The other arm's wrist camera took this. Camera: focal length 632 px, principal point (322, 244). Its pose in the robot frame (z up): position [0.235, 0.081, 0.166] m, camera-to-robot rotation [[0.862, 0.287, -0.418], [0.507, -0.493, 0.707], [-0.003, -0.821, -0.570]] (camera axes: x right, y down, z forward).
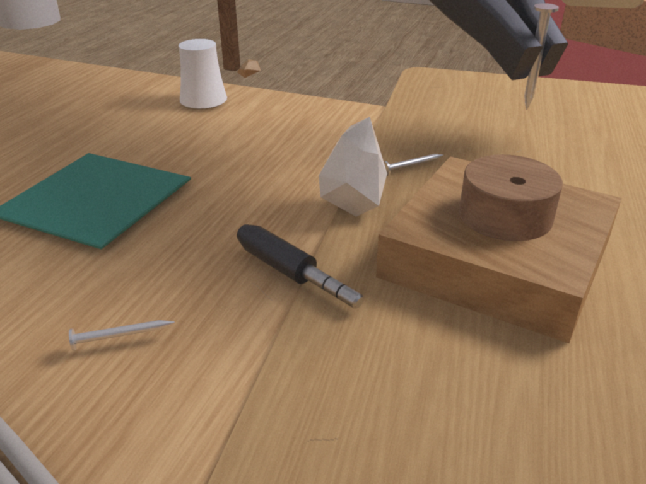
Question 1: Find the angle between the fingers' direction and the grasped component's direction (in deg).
67°
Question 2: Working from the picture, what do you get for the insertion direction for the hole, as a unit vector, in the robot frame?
[0.00, 0.00, -1.00]
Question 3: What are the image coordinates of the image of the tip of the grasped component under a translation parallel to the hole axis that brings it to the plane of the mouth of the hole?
(512, 181)
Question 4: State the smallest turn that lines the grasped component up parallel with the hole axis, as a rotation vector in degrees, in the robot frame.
[0, 0, 0]
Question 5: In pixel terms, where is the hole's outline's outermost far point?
(518, 177)
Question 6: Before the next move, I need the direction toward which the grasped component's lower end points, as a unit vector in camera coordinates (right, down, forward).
[0.00, 0.82, 0.57]
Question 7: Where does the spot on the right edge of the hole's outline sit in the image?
(525, 182)
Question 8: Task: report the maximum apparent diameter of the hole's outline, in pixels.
16 px
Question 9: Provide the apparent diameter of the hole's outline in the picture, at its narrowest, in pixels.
7 px
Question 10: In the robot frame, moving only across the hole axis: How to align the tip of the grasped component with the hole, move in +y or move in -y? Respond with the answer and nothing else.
+y
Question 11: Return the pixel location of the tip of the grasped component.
(526, 109)
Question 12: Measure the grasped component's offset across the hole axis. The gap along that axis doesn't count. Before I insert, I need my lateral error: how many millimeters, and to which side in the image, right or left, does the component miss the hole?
1.9 mm, left
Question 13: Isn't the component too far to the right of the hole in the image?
No
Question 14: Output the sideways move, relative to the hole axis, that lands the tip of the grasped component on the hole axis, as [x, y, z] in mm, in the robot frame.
[1.7, 1.2, 0.0]
